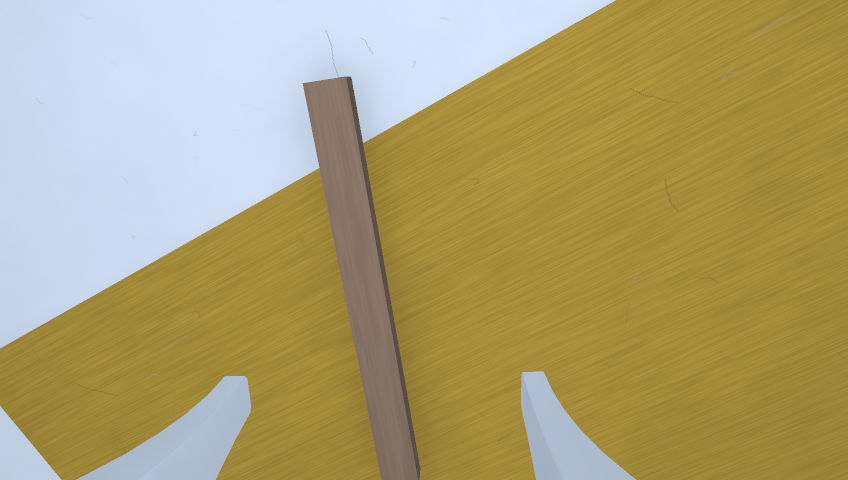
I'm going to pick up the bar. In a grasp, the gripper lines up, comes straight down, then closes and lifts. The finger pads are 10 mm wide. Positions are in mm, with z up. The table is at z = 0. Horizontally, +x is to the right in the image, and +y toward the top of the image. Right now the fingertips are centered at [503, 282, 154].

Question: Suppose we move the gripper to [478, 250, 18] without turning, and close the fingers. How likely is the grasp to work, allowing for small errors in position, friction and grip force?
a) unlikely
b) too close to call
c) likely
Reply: a

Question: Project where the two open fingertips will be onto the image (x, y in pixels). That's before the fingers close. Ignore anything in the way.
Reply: [299, 303] and [431, 300]

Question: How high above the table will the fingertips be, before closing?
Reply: 18 mm
